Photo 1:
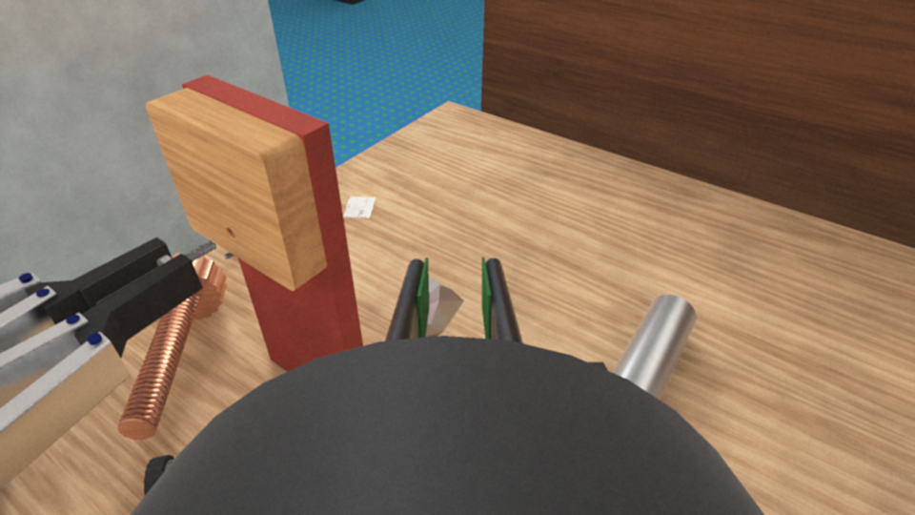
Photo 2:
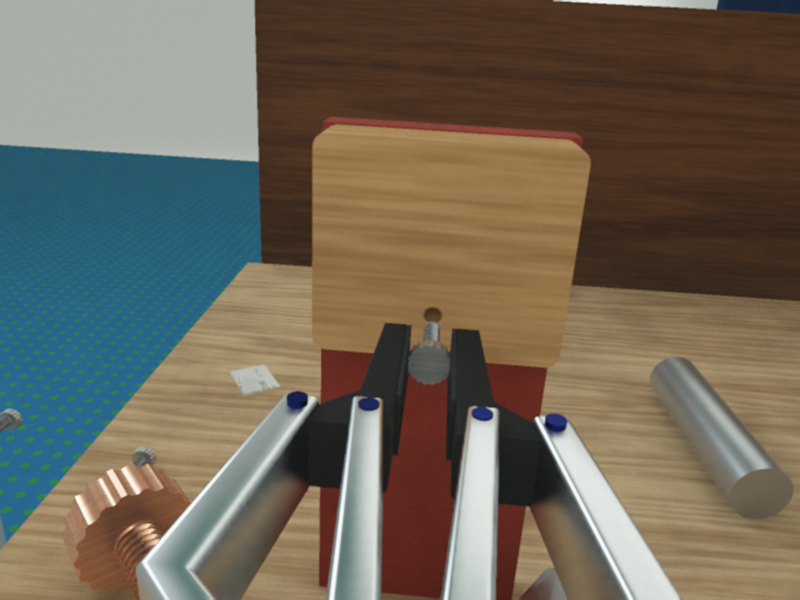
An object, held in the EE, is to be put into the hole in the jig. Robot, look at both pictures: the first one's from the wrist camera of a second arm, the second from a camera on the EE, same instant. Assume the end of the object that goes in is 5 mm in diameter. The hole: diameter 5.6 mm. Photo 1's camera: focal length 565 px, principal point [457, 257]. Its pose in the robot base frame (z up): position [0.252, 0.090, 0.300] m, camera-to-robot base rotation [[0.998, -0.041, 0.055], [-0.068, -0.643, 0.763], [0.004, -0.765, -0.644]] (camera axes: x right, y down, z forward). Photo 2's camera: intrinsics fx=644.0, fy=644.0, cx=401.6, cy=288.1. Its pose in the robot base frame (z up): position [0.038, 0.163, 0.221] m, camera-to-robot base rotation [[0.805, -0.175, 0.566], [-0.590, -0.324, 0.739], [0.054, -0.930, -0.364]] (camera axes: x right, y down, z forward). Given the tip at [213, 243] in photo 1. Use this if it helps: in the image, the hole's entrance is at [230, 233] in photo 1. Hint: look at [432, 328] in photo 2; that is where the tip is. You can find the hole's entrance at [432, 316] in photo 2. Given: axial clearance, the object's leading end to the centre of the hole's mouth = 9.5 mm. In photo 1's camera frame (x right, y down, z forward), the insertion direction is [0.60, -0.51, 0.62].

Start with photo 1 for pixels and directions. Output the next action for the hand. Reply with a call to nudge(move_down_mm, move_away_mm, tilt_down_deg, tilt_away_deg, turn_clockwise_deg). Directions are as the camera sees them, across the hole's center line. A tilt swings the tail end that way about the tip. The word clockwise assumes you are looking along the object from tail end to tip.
nudge(0.1, 0.2, 0, 0, 0)
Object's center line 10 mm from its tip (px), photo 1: [193, 255]
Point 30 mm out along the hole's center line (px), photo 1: [172, 267]
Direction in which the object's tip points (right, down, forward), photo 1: [0.60, -0.52, 0.61]
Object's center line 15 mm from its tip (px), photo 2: [430, 350]
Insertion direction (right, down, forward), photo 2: [0.08, -0.36, 0.93]
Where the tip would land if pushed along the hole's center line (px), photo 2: [433, 316]
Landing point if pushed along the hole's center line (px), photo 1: [230, 233]
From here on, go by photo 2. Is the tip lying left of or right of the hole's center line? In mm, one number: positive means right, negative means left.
0.1
